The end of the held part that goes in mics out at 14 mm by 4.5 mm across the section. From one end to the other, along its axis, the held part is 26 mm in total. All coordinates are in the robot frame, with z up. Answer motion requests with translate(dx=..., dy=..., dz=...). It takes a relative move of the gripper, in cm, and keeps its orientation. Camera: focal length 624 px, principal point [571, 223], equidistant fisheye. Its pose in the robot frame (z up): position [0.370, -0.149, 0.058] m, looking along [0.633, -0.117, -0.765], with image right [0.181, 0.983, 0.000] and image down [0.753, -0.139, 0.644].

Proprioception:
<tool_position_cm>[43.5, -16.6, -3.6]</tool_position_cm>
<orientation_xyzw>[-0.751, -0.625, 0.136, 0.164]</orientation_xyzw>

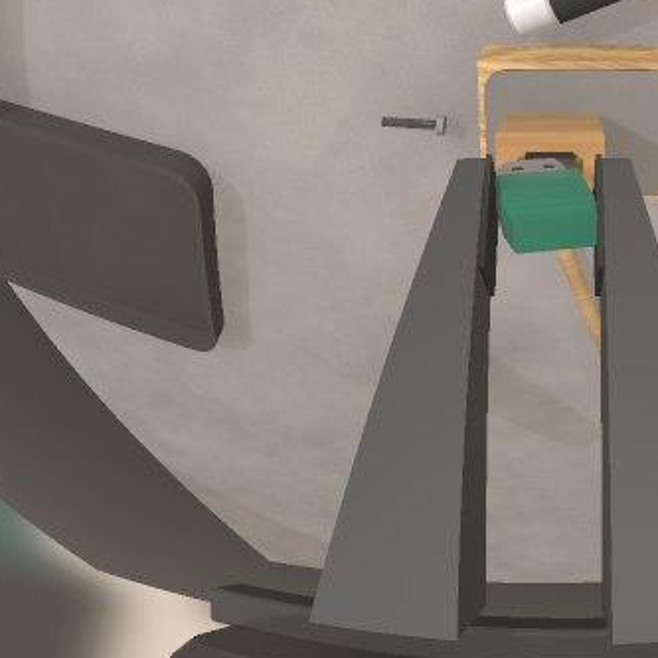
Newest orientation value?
[-0.751, -0.625, 0.136, 0.164]
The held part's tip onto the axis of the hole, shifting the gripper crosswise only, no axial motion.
translate(dx=0.2, dy=0.3, dz=0.0)
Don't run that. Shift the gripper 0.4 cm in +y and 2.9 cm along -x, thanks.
translate(dx=-2.9, dy=0.4, dz=0.0)
